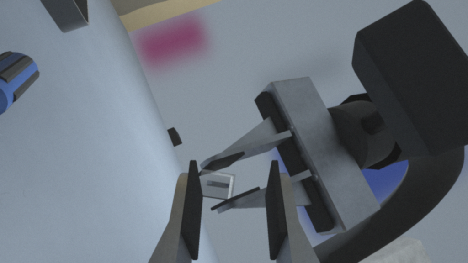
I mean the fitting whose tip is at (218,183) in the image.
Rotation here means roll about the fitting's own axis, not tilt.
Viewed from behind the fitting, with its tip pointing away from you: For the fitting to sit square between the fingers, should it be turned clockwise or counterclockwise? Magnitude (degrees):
clockwise, 30.7°
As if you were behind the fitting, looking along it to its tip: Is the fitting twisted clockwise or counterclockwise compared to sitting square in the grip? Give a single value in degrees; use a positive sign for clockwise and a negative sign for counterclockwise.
-30.7
